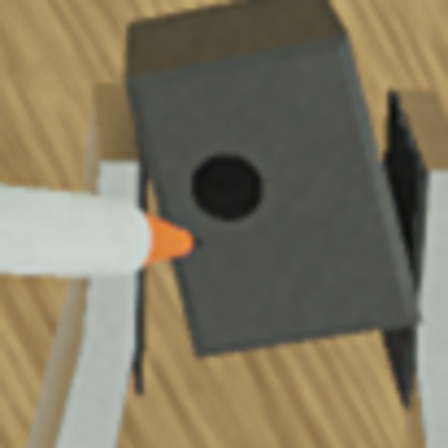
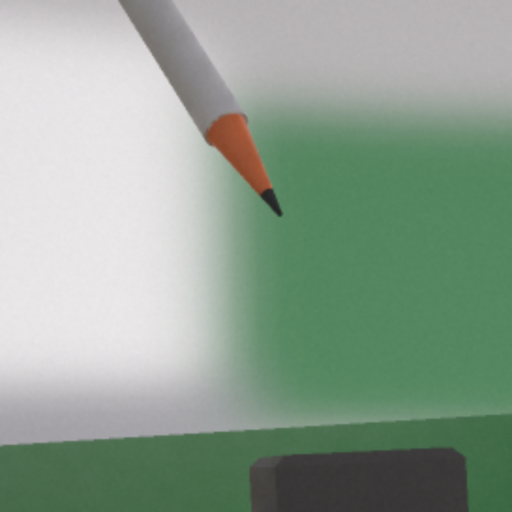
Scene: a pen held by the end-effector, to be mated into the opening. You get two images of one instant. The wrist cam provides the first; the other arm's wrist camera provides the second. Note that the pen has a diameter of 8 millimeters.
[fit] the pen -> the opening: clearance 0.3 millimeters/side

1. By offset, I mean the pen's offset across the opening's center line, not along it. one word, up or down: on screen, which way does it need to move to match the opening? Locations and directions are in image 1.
down
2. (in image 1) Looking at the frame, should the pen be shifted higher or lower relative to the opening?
Lower
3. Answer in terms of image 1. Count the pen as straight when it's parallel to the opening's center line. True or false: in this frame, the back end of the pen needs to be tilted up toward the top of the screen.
False
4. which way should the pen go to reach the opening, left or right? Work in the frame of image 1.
right
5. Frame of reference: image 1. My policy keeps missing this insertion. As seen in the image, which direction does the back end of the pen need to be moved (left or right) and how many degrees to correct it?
Right, 28 degrees
